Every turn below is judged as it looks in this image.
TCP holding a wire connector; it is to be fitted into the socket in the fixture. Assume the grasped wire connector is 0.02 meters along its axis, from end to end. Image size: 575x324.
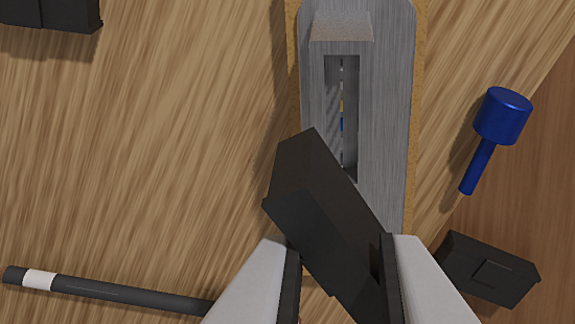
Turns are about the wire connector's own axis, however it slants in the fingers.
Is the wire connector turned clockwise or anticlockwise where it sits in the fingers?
anticlockwise
